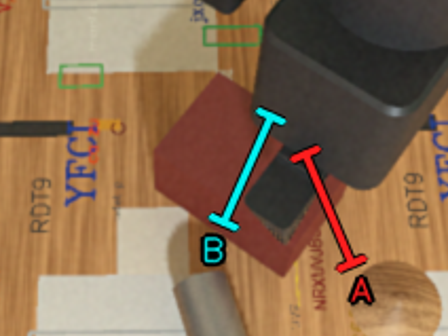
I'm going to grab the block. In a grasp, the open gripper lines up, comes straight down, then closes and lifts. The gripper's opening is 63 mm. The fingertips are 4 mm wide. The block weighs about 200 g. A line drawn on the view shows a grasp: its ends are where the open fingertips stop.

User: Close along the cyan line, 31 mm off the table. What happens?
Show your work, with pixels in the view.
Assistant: Open fingertips: (223, 222) and (270, 116)
Way in: clear.
The fingers overlap it by 19 mm from their tips.
Width at the pads: 56 mm
Once gripped, the pads press on it about 15° from head-on.
Weight: about 200 g
Center of mass: (251, 175), 3 mm horizontally from the middle of where it's gripped
The pads can hold that.
Answer: It's held firmly, and lifts cleanly.
